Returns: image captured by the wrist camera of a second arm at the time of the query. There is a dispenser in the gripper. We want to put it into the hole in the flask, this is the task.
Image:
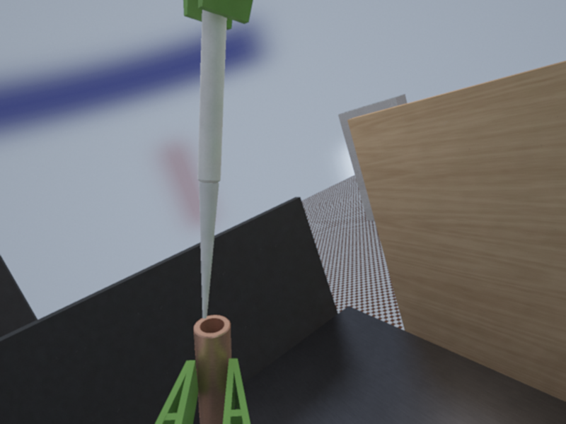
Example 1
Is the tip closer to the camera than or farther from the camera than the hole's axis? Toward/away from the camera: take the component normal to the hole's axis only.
closer
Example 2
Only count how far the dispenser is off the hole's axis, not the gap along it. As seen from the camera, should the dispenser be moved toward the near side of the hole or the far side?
far
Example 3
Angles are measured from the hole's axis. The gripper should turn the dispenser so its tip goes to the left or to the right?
So the tip goes to the right.
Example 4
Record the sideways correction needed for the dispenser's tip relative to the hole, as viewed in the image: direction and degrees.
Right, 5°
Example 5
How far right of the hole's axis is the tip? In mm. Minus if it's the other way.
-2.6
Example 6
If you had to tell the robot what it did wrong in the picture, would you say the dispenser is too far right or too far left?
I'd say it's too far left.
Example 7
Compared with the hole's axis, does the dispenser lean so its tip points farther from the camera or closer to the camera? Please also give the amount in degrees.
closer, 9 degrees
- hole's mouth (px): x=212, y=325
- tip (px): x=204, y=317
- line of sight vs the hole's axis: 54 degrees
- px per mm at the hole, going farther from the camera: 1.6
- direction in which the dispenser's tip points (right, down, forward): [-0.06, 0.99, 0.11]
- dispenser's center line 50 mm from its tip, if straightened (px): x=197, y=184
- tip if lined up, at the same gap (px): x=211, y=315
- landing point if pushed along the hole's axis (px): x=205, y=328
